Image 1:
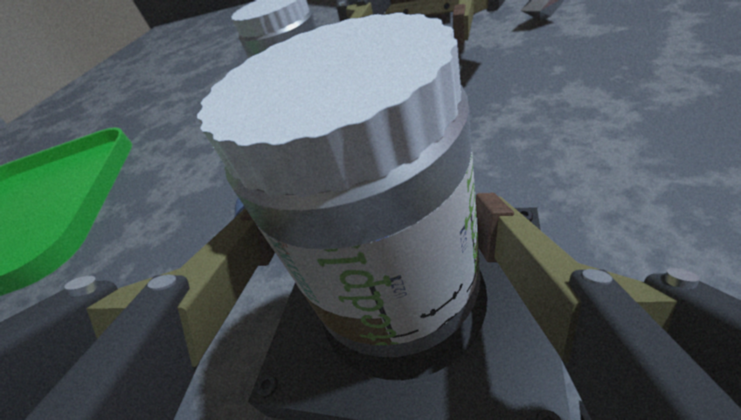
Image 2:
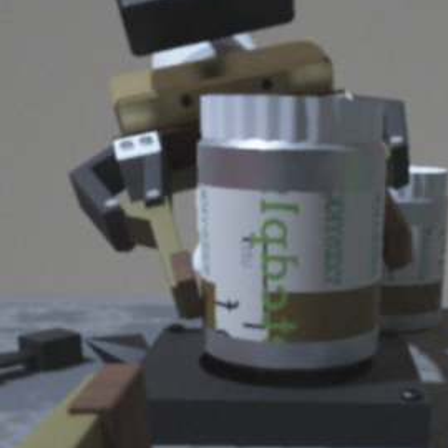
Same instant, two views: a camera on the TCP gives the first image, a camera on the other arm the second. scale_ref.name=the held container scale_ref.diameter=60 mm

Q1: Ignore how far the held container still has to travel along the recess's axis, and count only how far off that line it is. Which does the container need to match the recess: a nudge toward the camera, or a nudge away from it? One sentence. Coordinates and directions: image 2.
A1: It needs a nudge away from the camera.

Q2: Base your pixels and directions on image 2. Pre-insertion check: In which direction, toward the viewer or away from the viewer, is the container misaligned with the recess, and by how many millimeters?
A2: Toward the viewer, 3 mm

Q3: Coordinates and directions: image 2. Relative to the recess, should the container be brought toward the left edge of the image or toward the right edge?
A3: It should be brought toward the left edge.
